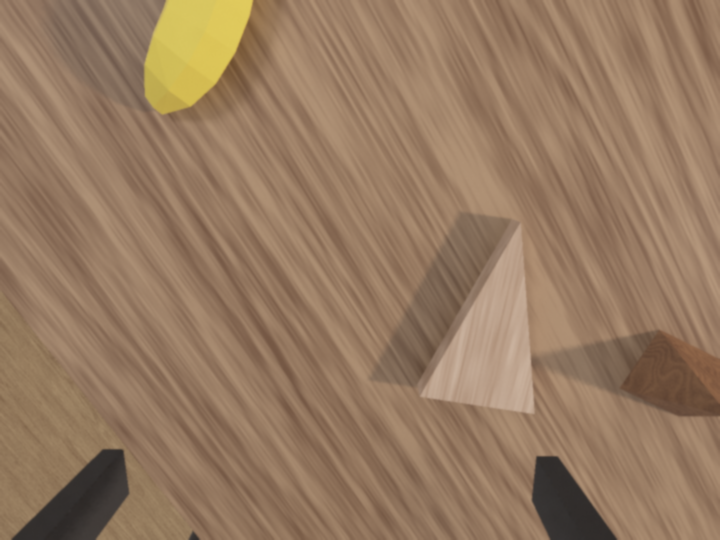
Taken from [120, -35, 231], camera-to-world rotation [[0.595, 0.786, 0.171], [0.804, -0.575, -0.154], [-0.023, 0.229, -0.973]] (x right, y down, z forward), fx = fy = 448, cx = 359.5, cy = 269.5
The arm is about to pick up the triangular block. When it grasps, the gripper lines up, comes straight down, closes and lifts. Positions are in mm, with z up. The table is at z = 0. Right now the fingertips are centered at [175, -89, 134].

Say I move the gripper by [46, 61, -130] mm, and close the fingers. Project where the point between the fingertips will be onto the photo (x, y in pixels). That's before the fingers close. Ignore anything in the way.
[495, 312]

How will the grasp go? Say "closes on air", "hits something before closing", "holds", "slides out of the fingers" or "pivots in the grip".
holds

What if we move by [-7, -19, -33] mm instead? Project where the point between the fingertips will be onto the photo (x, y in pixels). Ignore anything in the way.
[277, 421]

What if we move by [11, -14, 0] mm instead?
[309, 532]

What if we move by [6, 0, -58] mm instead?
[351, 383]

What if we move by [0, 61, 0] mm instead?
[541, 340]

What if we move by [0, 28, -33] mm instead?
[408, 359]
